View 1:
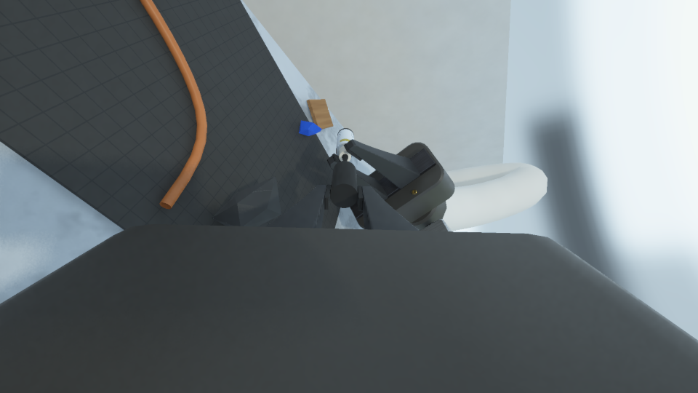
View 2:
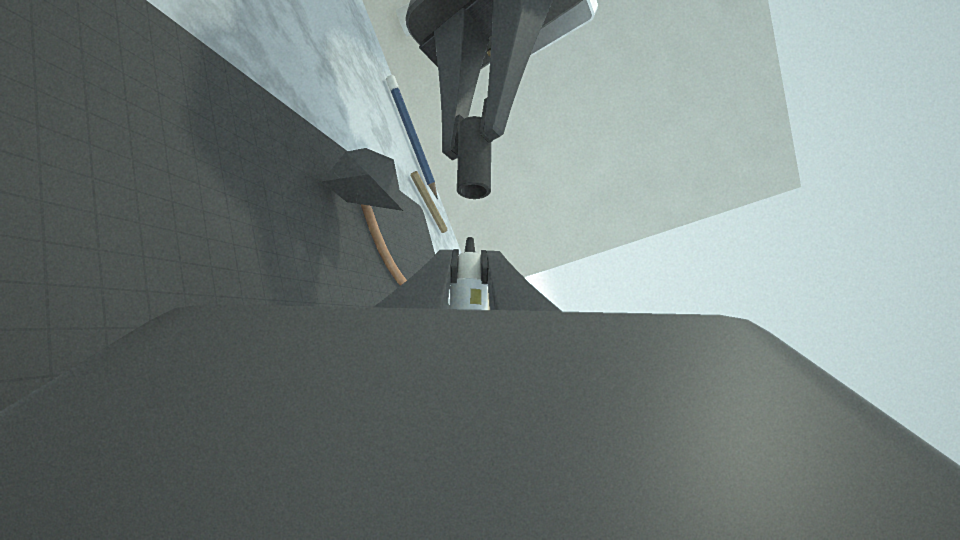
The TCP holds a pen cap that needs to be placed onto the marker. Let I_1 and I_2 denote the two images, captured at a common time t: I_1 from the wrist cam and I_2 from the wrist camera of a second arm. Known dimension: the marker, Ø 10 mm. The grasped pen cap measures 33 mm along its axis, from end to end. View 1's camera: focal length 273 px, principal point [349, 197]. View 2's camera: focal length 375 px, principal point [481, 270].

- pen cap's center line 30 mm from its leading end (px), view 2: [475, 133]
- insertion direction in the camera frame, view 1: [-0.01, -0.49, 0.87]
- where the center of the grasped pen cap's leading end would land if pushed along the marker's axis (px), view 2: [472, 239]
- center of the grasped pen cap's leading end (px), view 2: [473, 191]
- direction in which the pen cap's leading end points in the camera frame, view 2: [-0.01, 0.96, -0.30]
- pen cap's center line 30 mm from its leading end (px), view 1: [344, 193]
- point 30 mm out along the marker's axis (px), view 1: [344, 178]
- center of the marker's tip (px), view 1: [345, 160]
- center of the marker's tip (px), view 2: [470, 238]
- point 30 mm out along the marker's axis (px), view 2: [471, 175]
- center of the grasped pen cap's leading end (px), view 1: [344, 171]
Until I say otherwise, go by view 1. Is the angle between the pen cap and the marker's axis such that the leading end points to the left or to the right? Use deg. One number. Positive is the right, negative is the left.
0
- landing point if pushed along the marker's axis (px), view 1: [345, 158]
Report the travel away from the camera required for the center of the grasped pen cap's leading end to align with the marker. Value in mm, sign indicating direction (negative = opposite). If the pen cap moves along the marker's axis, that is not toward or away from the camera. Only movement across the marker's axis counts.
1.7
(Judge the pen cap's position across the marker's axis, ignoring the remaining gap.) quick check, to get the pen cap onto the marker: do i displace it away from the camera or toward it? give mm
away from the camera, 1.7 mm
